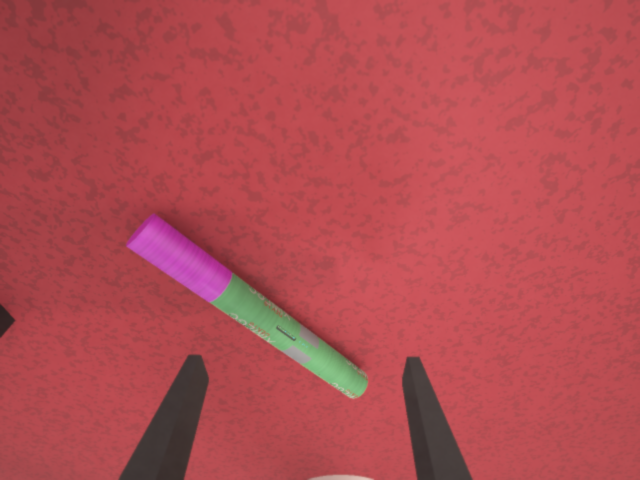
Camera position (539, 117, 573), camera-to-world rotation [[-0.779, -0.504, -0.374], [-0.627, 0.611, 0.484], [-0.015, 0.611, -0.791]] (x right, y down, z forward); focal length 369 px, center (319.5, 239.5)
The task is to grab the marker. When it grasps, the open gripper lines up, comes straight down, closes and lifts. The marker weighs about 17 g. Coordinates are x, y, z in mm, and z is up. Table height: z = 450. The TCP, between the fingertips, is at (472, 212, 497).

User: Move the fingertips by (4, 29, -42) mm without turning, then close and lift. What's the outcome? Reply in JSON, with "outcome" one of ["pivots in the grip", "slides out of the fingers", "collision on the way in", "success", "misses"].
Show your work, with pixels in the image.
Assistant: Open fingertips: (191, 312) and (339, 313)
Their height above the table: 5 mm
Way in: clear.
The fingers overlap it by 11 mm from their tips.
Width at the pads: 34 mm
Once gripped, the pads press on it head-on.
Weight: about 17 g
Center of mass: (267, 320), 2 mm horizontally from the middle of where it's gripped
The pads can hold that.
Answer: {"outcome": "success"}
